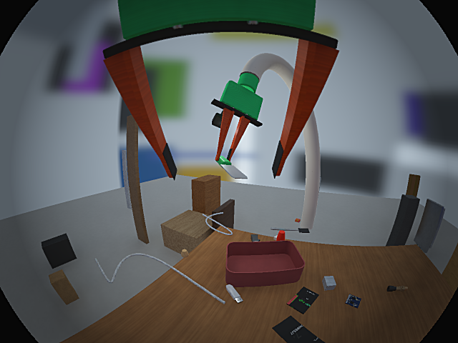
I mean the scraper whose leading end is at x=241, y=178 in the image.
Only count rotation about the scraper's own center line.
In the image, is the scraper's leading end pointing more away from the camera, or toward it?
Toward

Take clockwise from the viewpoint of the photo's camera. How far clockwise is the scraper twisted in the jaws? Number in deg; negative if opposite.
-15

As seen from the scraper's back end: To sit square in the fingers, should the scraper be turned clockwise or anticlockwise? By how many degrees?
15° anticlockwise

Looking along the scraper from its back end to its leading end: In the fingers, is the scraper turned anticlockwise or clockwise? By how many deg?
15° clockwise
